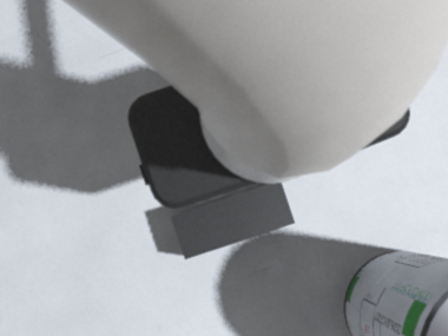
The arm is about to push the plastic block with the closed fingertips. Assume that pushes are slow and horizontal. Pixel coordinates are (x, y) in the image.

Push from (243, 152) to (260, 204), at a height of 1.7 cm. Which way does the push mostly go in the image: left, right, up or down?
down

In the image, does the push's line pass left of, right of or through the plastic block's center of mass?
Right of it

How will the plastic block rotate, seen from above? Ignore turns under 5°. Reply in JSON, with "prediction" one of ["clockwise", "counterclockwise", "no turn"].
{"prediction": "clockwise"}
